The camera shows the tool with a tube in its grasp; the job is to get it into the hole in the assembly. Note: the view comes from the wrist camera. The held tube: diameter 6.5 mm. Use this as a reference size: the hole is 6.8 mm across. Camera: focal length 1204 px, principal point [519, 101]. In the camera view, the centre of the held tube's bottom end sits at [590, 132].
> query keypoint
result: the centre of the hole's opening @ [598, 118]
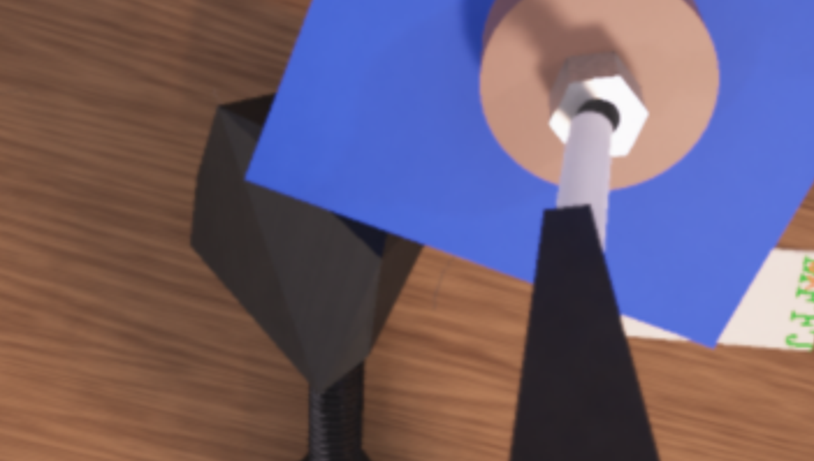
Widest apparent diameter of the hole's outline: 47 px
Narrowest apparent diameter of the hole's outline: 42 px
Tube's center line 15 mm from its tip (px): [583, 187]
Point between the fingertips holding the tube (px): [573, 258]
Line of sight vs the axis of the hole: 25°
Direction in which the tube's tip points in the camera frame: [0.11, -0.47, 0.88]
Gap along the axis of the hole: 3.9 mm
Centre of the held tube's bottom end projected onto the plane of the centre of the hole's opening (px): [588, 120]
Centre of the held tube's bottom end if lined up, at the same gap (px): [600, 130]
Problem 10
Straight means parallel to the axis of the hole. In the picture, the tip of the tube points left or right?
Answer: right
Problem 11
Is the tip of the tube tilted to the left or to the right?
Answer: The tip is tilted to the right.
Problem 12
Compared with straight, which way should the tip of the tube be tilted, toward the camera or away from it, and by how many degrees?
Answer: Away from the camera, 3°
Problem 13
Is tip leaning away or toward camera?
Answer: toward
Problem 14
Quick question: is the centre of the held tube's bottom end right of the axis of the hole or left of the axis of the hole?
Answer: Left
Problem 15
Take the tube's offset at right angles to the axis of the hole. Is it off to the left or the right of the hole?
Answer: left
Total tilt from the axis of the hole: 8°
